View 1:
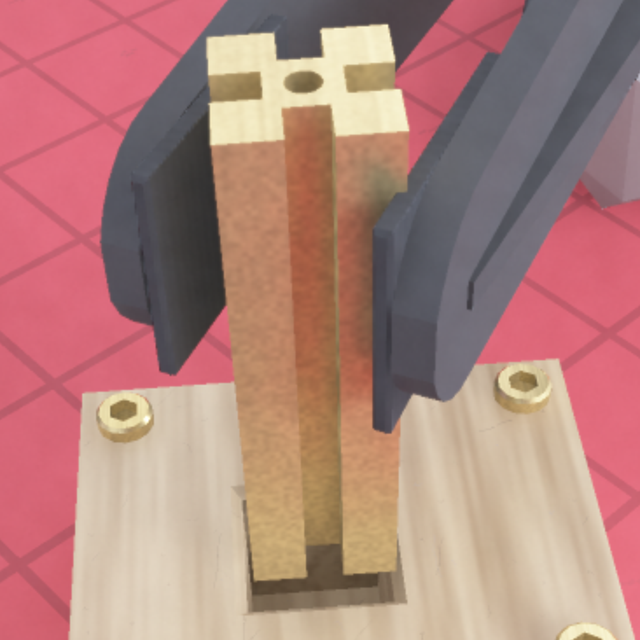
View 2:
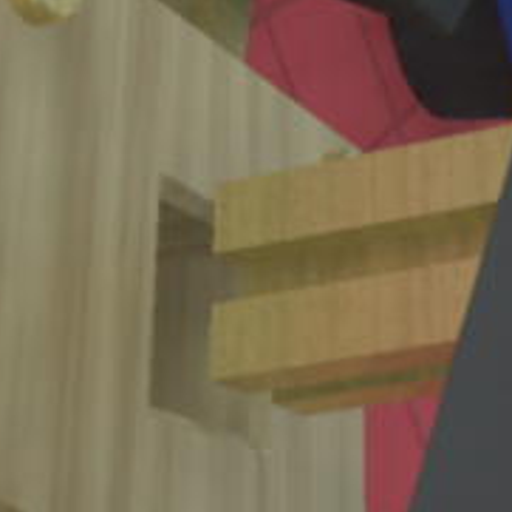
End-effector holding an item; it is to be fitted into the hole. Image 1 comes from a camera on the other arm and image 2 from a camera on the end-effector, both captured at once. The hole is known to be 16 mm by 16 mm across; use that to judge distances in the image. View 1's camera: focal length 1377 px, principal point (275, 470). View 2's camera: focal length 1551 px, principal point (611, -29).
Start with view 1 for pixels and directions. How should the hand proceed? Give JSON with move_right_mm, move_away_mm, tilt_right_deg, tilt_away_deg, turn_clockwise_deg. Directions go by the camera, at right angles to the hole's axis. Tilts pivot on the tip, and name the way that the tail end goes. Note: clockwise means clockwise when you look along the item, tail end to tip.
{"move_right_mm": -0.6, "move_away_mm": 0.3, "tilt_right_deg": 0, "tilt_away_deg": 0, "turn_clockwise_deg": 0}
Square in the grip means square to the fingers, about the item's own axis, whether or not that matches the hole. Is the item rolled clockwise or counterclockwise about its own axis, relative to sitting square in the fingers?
counterclockwise
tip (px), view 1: (319, 521)
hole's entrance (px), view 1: (315, 542)
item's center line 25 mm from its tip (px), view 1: (313, 355)
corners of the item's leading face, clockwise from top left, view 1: (248, 474), (381, 464), (396, 570), (254, 581)
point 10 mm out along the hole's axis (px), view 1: (312, 484)
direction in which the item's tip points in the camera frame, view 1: [0.05, 0.66, 0.75]
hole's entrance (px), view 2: (217, 317)
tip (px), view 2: (261, 302)
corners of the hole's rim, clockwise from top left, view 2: (167, 191), (267, 246), (263, 436), (157, 401)
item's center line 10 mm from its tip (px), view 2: (378, 281)
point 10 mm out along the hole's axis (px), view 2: (332, 297)
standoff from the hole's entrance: 4.2 mm
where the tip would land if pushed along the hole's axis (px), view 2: (213, 311)
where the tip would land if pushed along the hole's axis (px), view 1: (320, 544)
